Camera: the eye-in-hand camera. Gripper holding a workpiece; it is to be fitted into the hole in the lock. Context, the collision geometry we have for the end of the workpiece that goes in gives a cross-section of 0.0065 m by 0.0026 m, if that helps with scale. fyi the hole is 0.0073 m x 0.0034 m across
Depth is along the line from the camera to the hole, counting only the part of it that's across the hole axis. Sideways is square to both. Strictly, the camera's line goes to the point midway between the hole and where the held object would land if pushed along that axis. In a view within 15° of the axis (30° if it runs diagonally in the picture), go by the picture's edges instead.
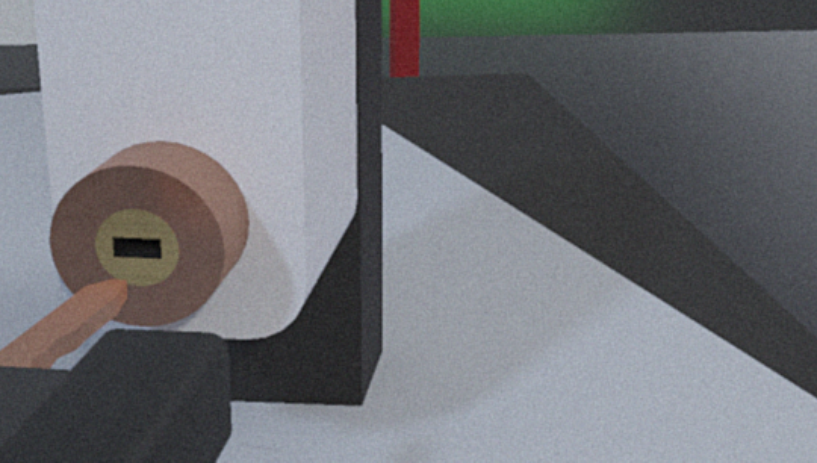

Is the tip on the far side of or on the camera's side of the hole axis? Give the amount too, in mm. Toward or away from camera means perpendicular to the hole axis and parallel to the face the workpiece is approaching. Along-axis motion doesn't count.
2.7 mm to the camera's side
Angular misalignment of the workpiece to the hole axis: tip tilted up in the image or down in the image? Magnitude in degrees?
4° down
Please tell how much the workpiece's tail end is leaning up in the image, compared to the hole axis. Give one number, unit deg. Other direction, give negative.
4
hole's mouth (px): (137, 247)
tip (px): (119, 288)
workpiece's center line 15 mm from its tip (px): (63, 333)
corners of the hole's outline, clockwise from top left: (112, 236), (161, 238), (162, 259), (113, 257)
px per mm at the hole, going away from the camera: 6.0
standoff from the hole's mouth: 14.8 mm
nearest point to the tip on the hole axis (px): (94, 290)
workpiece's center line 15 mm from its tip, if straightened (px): (69, 340)
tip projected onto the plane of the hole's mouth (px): (160, 246)
